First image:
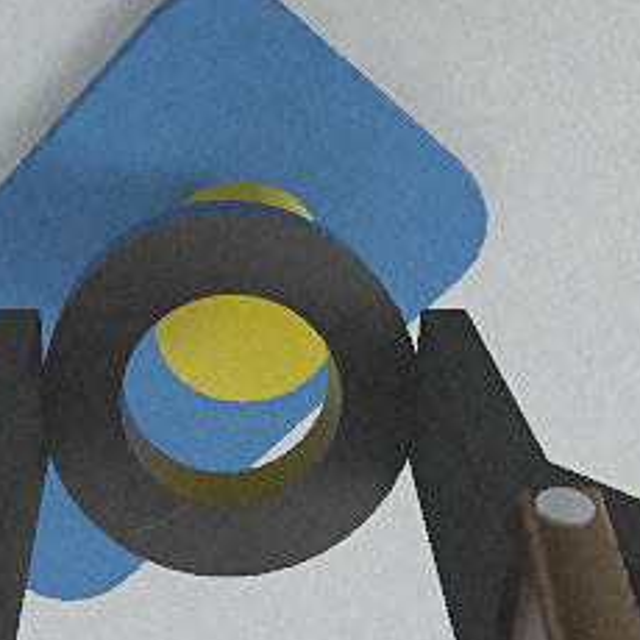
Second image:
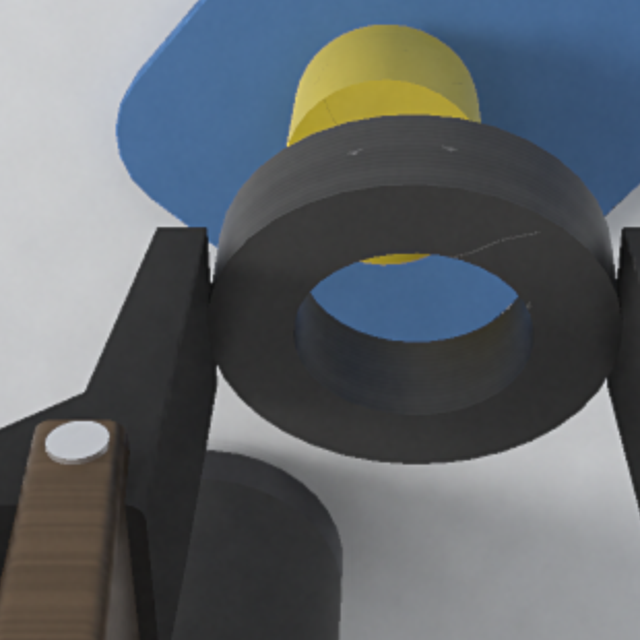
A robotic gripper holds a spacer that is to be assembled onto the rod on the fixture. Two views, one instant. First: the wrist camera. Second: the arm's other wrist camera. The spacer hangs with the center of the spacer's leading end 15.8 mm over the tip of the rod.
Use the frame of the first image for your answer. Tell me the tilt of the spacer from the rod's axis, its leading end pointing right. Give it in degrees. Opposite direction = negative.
-2.4
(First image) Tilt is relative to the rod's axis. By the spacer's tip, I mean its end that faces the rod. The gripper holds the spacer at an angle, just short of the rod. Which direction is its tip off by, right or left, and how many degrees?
Left, 2.4 degrees
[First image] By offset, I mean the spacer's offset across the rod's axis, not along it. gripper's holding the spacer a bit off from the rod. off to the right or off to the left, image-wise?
to the left
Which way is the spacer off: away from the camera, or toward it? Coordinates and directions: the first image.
toward
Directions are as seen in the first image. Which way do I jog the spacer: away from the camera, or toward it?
away
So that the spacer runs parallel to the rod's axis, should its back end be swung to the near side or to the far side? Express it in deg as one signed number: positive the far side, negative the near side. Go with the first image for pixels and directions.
+16.5
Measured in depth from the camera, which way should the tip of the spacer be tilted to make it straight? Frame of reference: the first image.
Toward the camera
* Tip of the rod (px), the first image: (246, 326)
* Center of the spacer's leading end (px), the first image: (225, 375)
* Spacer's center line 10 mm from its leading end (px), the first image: (231, 401)
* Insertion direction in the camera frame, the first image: [-0.02, -0.50, 0.86]
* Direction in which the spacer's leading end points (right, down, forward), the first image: [-0.03, -0.23, 0.97]
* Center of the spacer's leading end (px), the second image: (414, 265)
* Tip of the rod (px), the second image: (385, 175)
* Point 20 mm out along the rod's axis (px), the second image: (383, 258)
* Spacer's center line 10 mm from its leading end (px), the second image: (413, 337)
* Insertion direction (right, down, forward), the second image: [0.02, -0.45, 0.89]
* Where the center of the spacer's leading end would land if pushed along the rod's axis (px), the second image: (413, 199)
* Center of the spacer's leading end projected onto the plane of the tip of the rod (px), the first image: (221, 306)
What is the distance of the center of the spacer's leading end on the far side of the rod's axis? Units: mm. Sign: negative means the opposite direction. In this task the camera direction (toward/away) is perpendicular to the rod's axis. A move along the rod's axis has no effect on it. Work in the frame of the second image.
+3.1
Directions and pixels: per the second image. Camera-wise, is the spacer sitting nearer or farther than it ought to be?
farther
